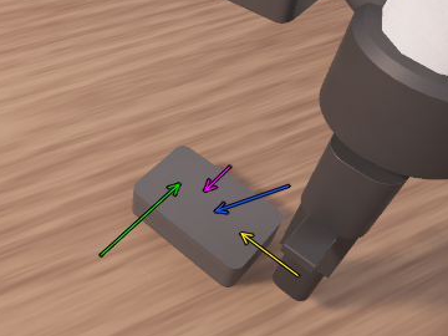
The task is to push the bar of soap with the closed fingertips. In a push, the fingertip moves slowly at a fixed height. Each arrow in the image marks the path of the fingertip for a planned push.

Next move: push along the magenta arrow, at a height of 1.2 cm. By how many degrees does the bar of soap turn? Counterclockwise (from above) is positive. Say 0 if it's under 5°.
11
